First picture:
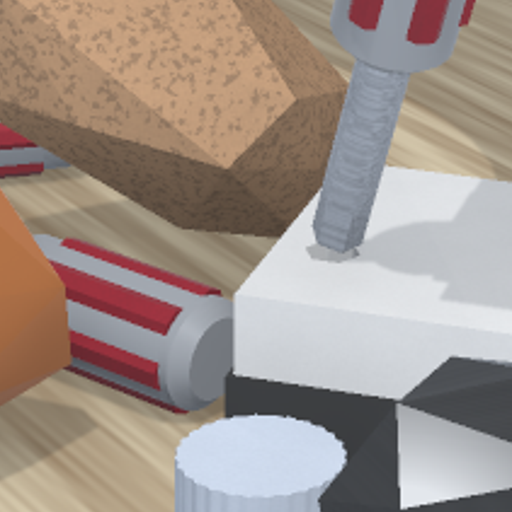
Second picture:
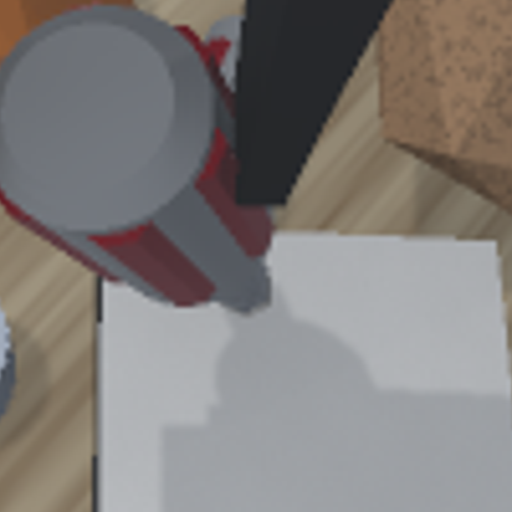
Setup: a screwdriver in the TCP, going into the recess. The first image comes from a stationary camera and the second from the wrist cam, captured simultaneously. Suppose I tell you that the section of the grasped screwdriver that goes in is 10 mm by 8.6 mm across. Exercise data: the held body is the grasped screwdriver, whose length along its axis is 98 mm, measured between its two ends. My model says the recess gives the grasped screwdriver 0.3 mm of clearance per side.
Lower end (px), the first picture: (336, 237)
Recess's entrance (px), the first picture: (332, 251)
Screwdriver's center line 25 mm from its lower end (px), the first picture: (364, 136)
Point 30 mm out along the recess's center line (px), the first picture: (337, 101)
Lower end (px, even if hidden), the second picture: (244, 285)
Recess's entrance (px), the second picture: (244, 289)
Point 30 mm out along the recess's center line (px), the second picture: (264, 204)
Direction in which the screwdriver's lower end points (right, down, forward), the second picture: [0.21, -0.01, 0.98]
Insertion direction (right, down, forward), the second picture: [-0.04, 0.25, 0.97]
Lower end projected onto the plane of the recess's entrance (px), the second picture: (242, 293)
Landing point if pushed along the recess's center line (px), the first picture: (335, 252)
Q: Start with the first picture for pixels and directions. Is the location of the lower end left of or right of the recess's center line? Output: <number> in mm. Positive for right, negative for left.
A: 0.6
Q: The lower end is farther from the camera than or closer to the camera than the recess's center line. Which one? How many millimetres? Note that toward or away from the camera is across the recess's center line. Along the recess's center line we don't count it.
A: 0.5 mm closer
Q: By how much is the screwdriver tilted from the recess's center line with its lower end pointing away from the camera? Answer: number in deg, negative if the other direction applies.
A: 18
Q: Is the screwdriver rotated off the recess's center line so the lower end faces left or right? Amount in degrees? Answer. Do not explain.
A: 10 degrees left
